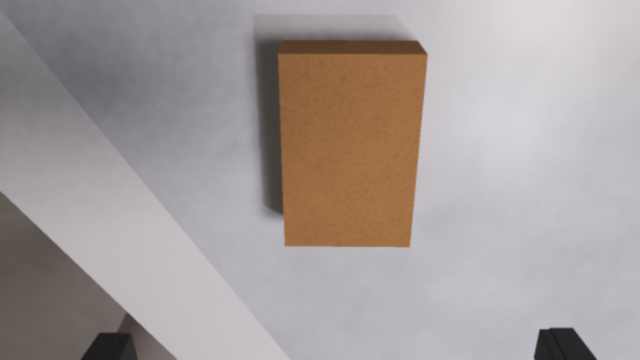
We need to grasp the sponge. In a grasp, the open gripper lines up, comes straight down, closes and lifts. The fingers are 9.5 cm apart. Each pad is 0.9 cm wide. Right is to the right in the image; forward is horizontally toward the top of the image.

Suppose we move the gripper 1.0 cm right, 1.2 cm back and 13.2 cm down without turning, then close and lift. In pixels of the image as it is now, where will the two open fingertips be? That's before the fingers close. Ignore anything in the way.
[249, 162] and [452, 158]

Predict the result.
It's held firmly, and lifts cleanly.
